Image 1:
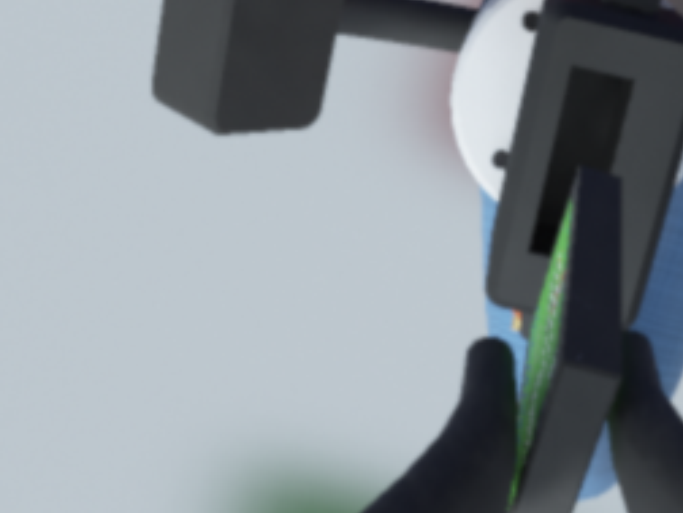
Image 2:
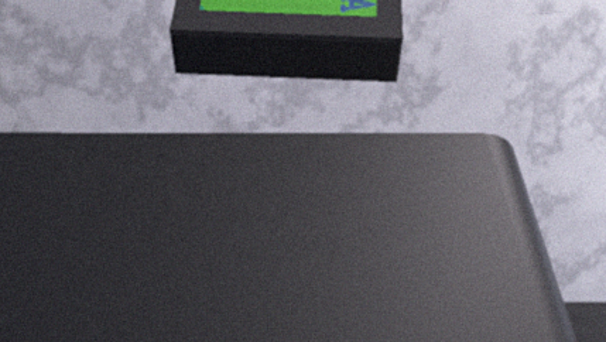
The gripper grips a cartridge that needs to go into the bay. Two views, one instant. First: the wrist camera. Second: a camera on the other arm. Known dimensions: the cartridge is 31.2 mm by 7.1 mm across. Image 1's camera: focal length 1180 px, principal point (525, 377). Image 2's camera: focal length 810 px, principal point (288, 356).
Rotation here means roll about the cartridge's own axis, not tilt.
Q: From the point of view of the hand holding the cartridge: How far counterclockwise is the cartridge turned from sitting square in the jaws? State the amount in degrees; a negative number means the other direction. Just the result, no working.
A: -18
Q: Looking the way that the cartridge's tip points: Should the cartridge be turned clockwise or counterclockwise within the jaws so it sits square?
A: counterclockwise
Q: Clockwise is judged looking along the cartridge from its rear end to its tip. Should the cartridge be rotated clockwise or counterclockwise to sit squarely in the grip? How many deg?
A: 18° counterclockwise
